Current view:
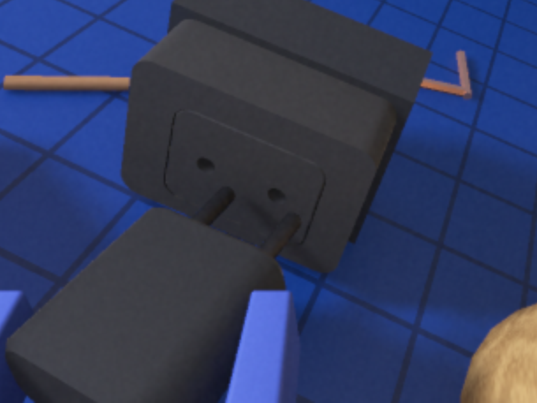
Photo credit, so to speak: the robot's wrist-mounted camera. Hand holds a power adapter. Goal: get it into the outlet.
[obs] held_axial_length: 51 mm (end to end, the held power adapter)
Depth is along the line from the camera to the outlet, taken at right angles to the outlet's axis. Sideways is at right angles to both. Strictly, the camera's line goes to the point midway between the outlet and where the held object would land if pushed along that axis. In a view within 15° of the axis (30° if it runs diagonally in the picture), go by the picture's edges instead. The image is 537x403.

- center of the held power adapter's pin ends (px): [261, 204]
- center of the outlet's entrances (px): [241, 180]
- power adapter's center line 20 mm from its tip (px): [203, 270]
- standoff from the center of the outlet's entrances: 4 mm
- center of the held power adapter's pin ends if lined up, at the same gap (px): [233, 192]
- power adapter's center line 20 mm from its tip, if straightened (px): [220, 276]
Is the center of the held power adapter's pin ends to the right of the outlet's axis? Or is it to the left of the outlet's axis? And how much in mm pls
7 mm right
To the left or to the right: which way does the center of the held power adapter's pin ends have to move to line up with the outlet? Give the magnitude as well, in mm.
7 mm left
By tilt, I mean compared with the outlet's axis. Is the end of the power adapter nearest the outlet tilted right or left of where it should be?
right
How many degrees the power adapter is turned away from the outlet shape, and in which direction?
17.8° counterclockwise
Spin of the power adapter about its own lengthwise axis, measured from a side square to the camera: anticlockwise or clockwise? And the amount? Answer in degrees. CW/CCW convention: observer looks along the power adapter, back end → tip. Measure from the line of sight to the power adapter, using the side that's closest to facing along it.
34.1° anticlockwise
